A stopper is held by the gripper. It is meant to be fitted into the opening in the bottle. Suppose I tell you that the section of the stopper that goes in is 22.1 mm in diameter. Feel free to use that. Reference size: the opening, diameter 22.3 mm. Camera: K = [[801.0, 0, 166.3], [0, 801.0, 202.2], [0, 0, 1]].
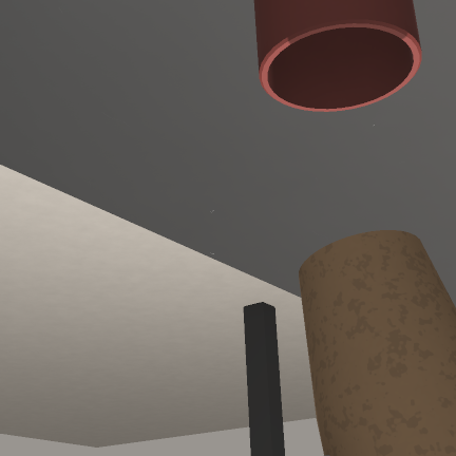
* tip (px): (359, 262)
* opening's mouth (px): (339, 71)
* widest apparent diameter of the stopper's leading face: 127 px
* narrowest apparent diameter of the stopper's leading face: 52 px
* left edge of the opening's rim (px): (268, 81)
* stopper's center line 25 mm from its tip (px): (415, 442)
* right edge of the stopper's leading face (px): (422, 246)
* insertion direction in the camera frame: [-0.01, -0.91, 0.42]
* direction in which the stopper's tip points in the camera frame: [-0.15, -0.84, 0.53]
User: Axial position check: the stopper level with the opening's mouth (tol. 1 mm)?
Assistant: no
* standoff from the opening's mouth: 31.7 mm
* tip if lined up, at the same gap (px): (361, 263)
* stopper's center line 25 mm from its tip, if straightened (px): (381, 449)
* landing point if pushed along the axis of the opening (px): (337, 69)
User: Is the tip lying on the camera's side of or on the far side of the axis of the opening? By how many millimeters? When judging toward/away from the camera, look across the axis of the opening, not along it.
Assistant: camera's side, 0.5 mm
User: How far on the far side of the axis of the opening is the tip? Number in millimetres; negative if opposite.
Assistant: -0.5
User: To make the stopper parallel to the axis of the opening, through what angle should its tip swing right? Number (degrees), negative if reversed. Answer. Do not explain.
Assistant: 10
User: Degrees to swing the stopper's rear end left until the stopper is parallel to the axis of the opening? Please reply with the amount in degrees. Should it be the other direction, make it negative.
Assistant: 10
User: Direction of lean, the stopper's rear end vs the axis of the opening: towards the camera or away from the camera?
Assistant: towards
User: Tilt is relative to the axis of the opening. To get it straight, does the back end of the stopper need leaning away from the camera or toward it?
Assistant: Away from the camera
